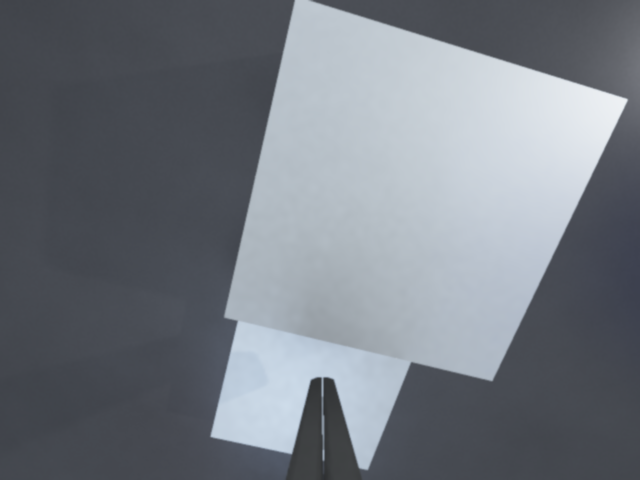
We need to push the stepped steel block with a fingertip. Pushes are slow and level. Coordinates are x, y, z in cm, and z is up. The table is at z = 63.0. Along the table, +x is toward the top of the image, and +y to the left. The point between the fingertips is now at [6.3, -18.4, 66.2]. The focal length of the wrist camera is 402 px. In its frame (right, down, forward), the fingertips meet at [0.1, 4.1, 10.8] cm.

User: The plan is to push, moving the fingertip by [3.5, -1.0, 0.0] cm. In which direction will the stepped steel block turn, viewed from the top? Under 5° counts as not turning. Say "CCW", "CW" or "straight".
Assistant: straight

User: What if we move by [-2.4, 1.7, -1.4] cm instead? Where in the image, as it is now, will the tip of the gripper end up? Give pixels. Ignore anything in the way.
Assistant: [269, 421]
